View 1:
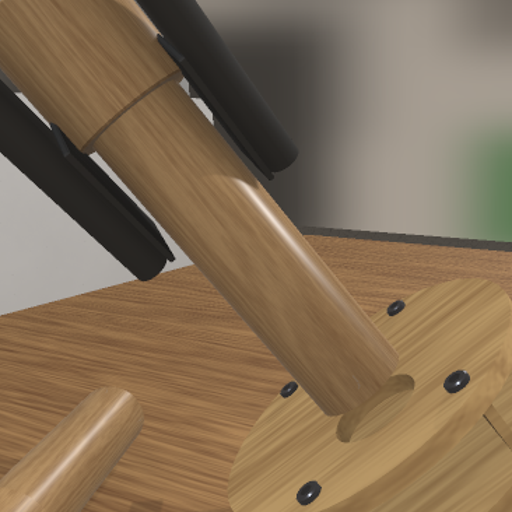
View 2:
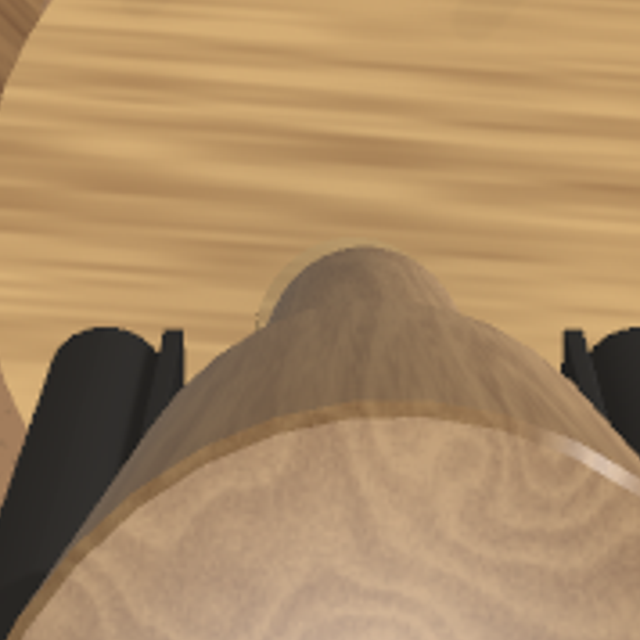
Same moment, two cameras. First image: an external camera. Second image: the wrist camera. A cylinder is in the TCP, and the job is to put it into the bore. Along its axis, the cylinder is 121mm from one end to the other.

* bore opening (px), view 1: [374, 407]
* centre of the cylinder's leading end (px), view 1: [360, 382]
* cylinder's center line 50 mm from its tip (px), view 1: [241, 240]
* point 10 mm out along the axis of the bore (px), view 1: [353, 381]
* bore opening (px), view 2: [353, 342]
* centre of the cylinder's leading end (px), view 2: [365, 353]
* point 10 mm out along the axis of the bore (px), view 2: [354, 357]
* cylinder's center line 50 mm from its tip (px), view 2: [371, 446]
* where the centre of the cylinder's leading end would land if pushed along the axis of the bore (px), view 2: [363, 341]
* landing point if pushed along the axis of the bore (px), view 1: [378, 404]
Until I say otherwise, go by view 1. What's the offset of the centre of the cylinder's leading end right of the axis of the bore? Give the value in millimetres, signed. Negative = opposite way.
1.4
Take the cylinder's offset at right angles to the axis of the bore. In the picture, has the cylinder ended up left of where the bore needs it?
No
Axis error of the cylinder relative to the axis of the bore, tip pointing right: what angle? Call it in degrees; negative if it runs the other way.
1
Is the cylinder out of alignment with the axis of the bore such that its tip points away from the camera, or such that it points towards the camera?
towards
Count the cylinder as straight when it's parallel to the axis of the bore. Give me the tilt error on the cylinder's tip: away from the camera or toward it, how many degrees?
Toward the camera, 2°
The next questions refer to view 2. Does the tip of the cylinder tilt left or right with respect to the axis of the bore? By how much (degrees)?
right, 1°
